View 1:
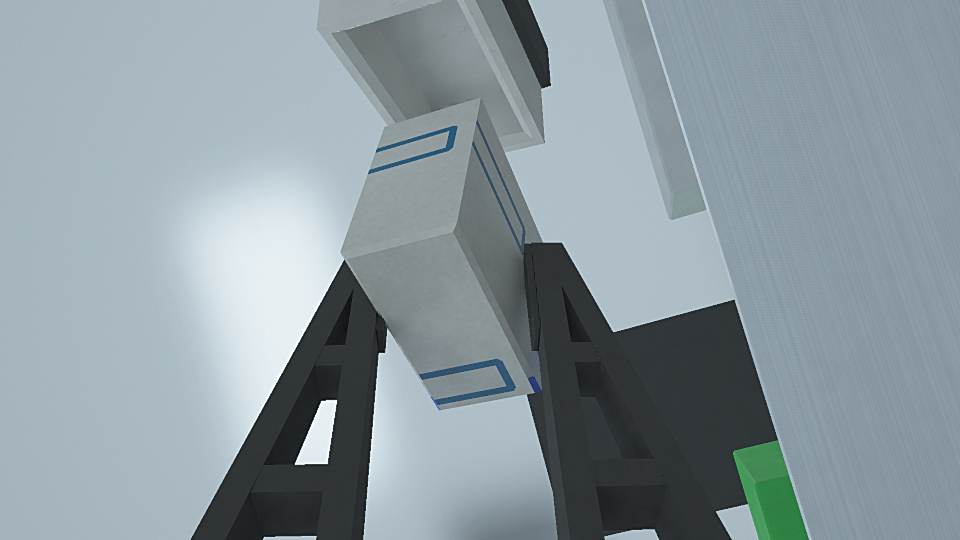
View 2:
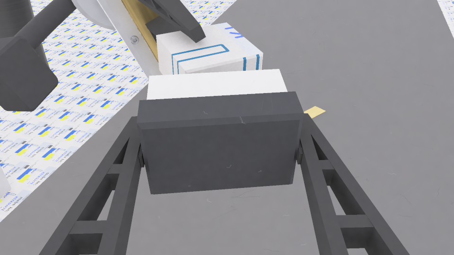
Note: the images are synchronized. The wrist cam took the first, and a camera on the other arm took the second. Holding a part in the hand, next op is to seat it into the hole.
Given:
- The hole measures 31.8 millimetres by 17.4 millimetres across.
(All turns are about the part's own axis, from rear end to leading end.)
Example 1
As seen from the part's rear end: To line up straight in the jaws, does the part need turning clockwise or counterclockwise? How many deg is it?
Clockwise, 22°
